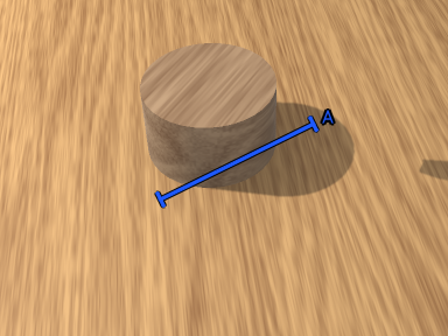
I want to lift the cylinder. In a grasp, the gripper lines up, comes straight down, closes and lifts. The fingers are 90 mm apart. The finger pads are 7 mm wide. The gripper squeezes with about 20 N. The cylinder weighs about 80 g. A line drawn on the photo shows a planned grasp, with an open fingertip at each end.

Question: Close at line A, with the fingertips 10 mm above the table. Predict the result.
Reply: It slips out as the fingers close.
